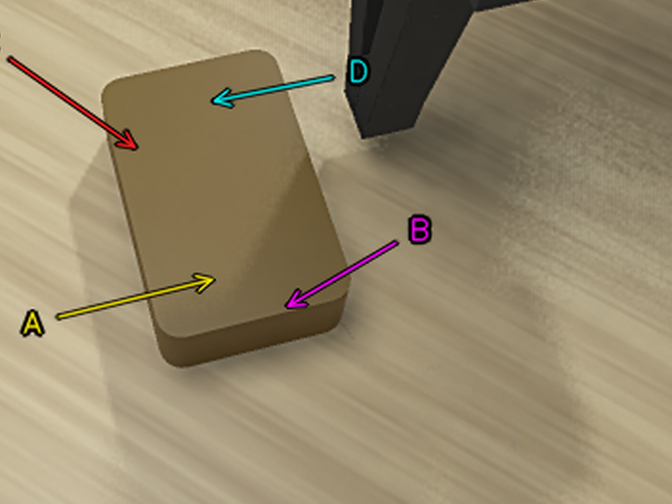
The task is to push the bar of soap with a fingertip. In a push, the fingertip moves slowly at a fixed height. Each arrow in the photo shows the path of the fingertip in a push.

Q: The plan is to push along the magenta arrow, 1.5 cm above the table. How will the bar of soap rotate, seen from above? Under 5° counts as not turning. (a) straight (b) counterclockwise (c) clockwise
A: c
